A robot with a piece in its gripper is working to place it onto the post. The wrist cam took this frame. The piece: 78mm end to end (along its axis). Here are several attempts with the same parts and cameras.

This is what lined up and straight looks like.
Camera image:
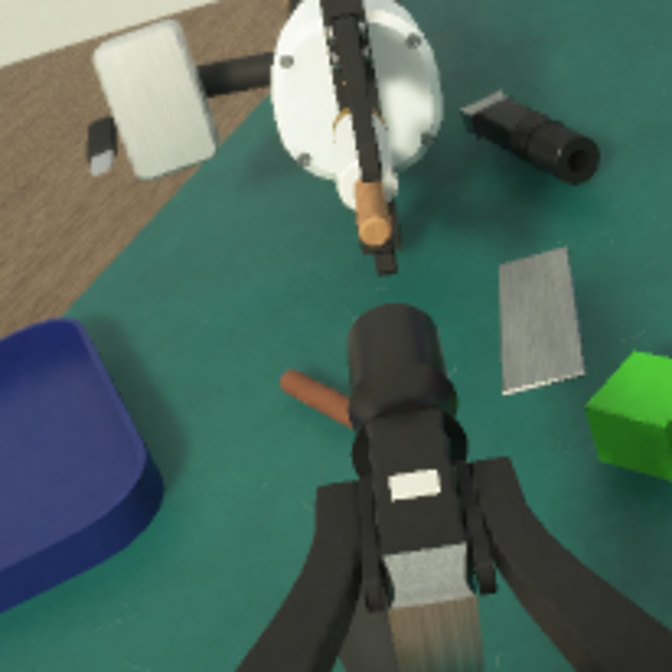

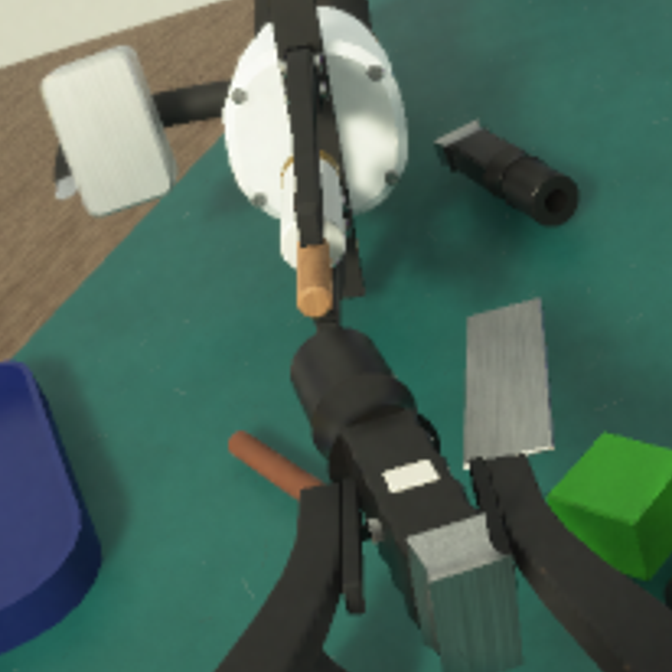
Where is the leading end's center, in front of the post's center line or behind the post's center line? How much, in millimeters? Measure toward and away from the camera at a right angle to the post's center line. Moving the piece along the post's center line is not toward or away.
behind, 2.8 mm

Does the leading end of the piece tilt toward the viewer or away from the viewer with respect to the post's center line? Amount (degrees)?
away, 6 degrees
